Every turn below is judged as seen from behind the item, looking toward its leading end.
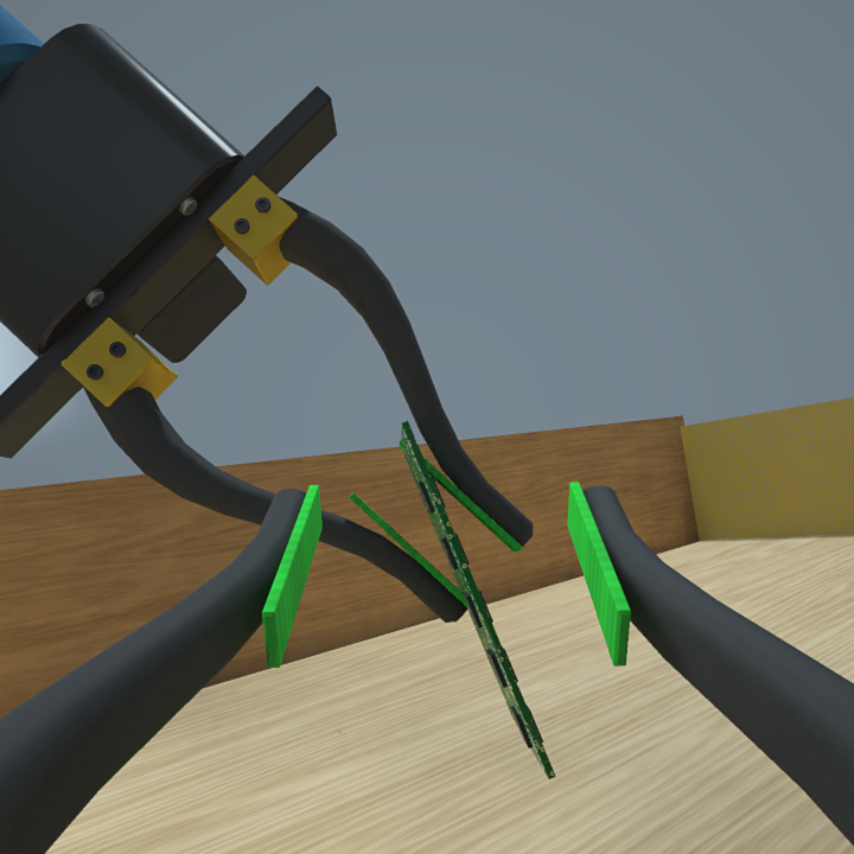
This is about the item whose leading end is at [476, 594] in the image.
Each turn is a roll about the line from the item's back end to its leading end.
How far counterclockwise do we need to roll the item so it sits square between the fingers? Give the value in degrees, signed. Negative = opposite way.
-25
